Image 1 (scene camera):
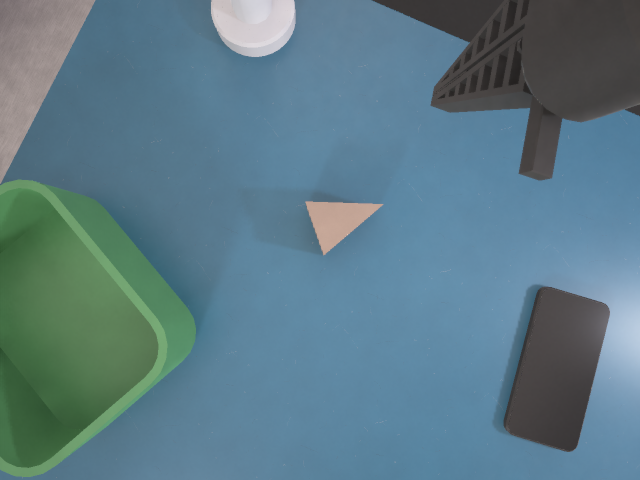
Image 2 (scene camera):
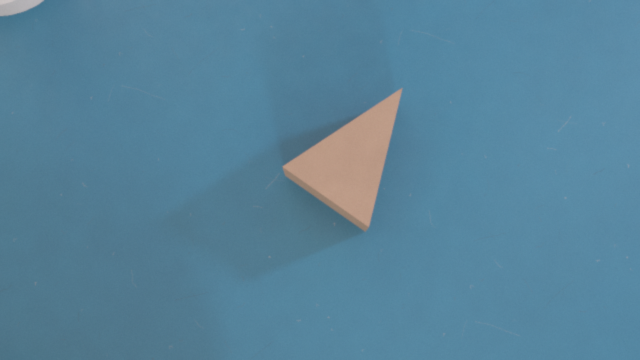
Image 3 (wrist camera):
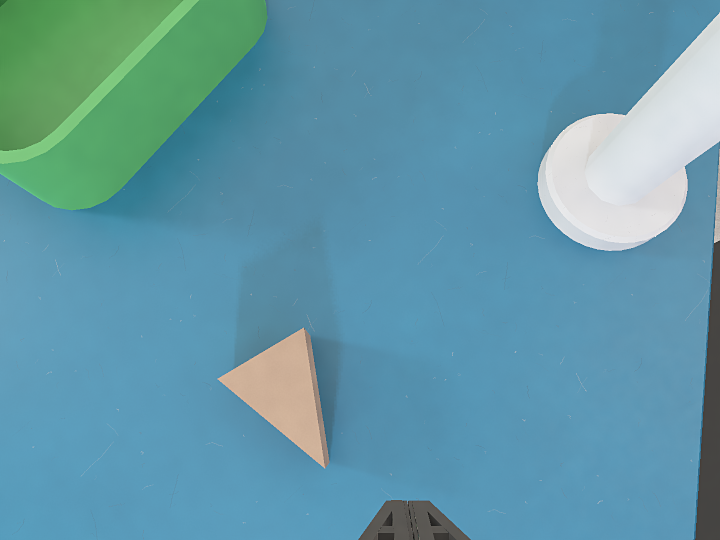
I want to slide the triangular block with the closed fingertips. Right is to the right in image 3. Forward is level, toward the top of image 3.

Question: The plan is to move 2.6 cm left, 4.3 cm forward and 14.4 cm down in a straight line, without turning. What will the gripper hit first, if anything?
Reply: Nothing
